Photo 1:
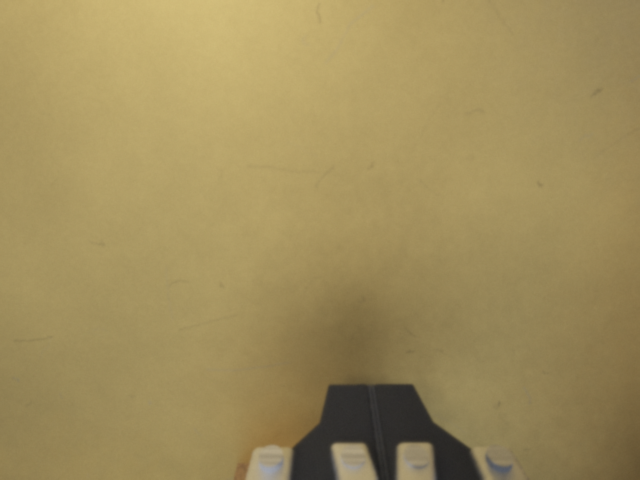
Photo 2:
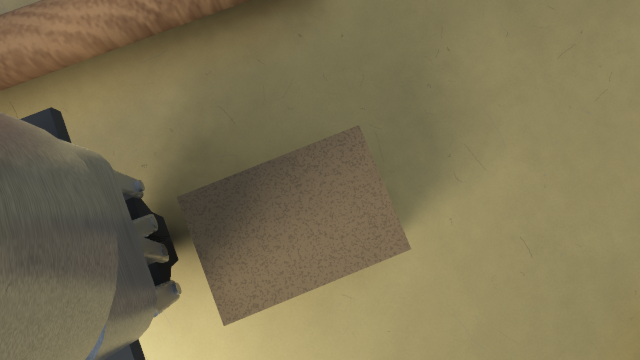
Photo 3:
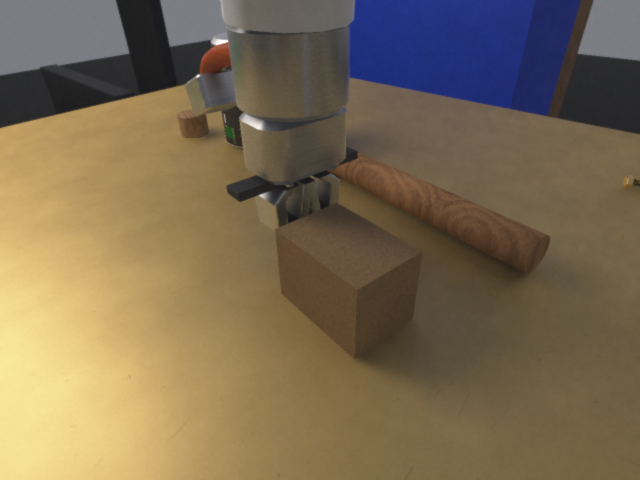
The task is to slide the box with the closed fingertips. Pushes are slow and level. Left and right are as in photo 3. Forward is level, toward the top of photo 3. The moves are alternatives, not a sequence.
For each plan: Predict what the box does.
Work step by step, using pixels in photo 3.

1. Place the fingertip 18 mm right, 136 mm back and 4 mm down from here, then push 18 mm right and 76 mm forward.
Center of mass: (344, 274)
Path: (329, 416) to (356, 299)
Looking along the push, its line passes 7 mm right of the center of mass.
Pushing on the right turns it counterclockwise.
Answer: It slides, and turns counterclockwise by about 45° (seen from above).

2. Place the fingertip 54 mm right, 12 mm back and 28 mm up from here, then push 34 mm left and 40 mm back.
Center of mass: (344, 274)
Path: (381, 210) to (329, 247)
Looking along the push, its line passes 11 mm right of the center of mass.
Pushing on the right turns it counterclockwise.
Answer: It slides, and turns counterclockwise by about 25° (seen from above).
